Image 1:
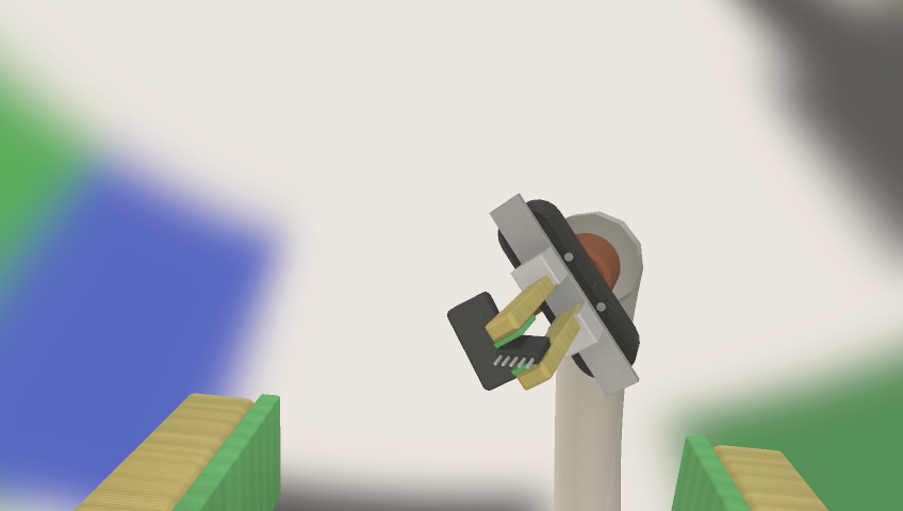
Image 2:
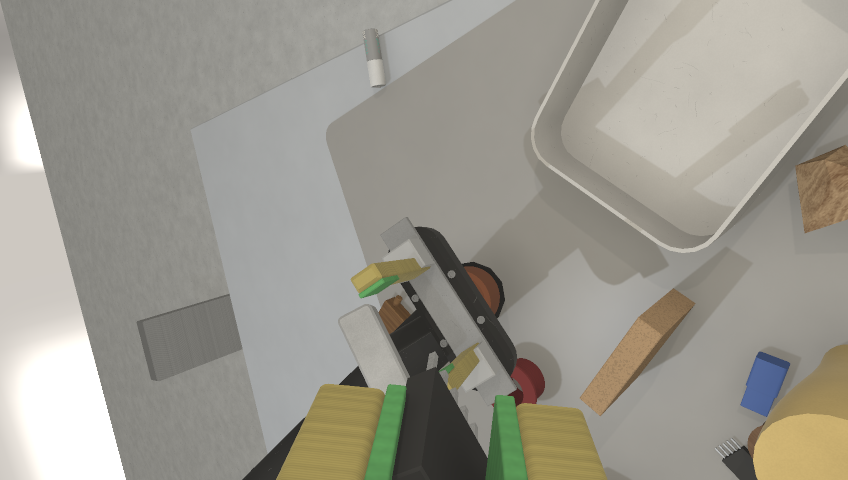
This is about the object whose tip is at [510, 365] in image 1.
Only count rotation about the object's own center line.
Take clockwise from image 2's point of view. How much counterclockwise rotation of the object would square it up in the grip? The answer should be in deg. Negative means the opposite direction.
-31
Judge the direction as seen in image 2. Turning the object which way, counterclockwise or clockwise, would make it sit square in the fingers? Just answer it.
Clockwise
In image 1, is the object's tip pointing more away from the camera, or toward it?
Toward
